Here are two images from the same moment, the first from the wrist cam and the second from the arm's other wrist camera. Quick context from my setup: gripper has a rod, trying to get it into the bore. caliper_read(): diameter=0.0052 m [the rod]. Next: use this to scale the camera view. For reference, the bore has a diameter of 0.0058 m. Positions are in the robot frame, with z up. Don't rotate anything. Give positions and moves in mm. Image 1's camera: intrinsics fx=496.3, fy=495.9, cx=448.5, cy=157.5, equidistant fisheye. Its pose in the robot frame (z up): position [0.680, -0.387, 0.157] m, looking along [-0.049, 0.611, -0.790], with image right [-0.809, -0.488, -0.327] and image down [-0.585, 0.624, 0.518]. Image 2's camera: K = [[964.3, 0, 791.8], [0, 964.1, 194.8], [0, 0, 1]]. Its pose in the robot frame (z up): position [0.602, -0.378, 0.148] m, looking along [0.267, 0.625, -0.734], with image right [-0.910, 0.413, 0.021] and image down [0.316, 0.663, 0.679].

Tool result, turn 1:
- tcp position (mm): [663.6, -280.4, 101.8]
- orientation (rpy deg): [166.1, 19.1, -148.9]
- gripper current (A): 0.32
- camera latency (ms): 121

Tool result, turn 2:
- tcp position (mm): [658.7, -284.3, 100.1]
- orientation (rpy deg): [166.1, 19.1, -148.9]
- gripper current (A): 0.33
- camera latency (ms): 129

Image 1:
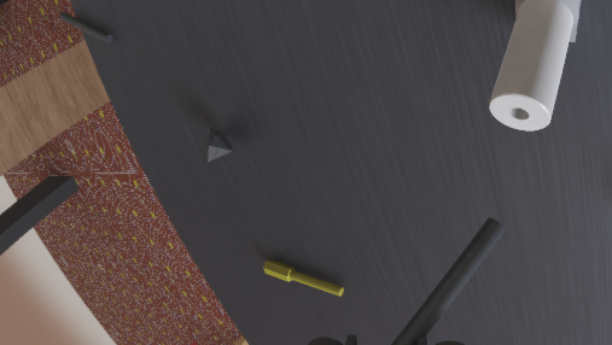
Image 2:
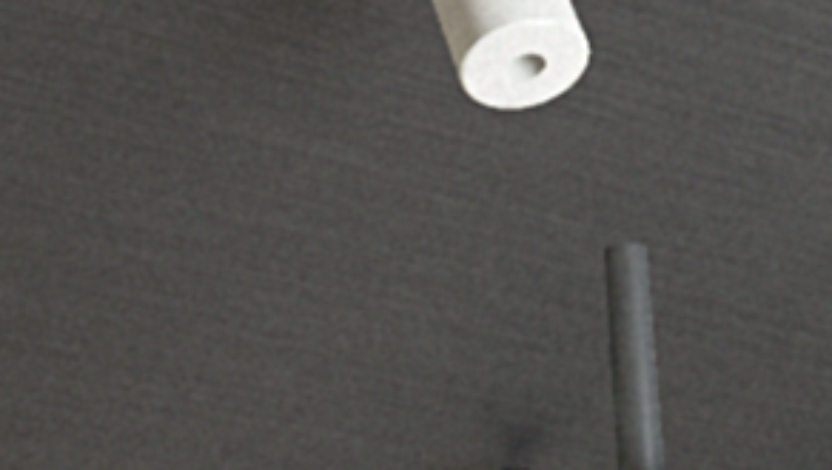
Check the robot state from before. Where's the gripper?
[658.7, -284.3, 100.1]

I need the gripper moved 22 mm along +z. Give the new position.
[658.7, -284.3, 122.1]

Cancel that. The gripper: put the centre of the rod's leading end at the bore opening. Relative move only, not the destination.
[10.2, -14.5, -26.6]

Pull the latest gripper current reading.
0.33 A
